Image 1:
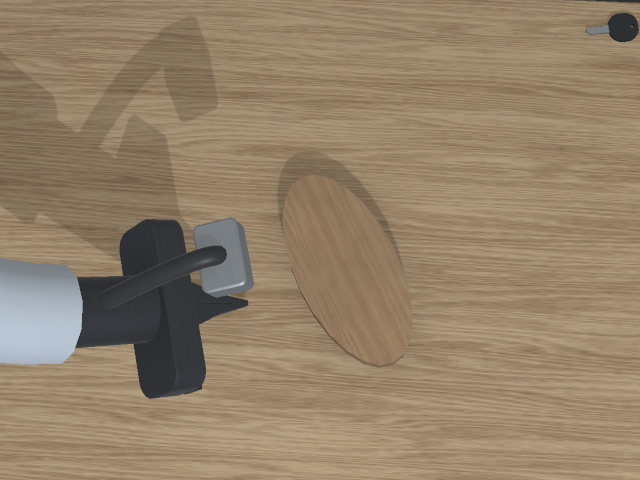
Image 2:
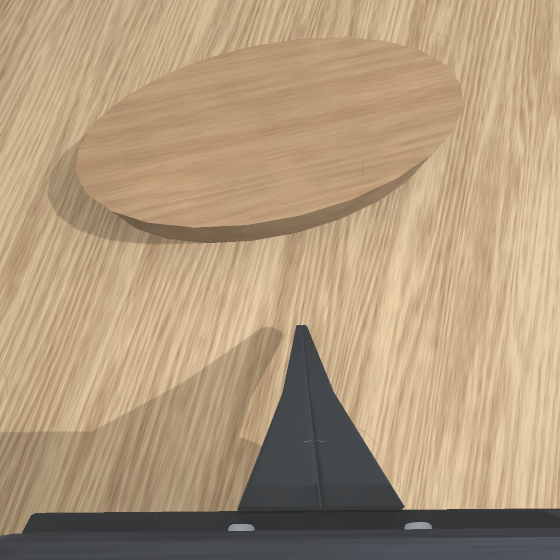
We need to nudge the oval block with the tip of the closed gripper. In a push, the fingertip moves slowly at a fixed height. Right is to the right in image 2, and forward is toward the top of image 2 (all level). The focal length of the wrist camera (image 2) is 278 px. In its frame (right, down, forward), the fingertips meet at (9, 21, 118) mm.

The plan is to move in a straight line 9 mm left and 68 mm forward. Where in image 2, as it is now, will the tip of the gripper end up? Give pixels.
(279, 181)

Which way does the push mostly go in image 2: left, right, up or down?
up

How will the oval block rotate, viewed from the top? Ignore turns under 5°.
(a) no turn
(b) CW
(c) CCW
a
